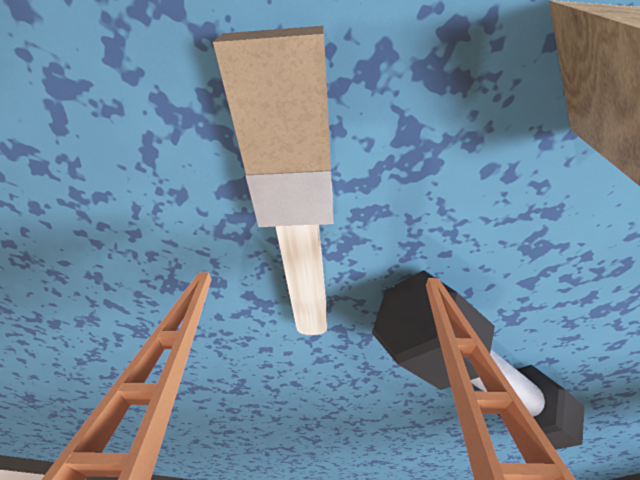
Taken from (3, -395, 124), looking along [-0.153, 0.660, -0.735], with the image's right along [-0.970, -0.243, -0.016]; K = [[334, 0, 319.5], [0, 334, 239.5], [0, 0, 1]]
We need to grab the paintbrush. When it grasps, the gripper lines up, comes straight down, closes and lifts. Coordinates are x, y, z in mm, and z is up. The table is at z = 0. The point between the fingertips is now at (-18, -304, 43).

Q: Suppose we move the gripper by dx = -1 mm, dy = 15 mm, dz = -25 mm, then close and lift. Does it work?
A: No.

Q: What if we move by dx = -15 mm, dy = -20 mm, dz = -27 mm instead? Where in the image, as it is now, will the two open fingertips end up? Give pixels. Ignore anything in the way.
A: (266, 200) and (469, 205)

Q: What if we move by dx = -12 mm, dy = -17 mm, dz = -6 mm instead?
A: (250, 237) and (476, 243)

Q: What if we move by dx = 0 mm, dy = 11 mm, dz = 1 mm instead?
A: (208, 295) and (414, 300)

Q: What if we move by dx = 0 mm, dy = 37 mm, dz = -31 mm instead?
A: (223, 276) and (380, 280)
